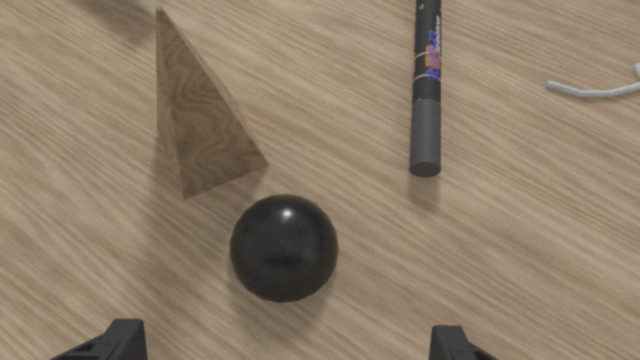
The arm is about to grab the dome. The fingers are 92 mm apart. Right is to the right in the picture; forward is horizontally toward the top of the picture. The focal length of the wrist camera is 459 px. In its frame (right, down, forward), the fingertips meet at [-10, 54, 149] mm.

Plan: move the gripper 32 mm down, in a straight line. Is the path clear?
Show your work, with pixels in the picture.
Path of the gripper's tip: [287, 345] to [292, 357]
Height above the table: 59 mm to 27 mm
Nothing is in the way.
Answer: Yes.
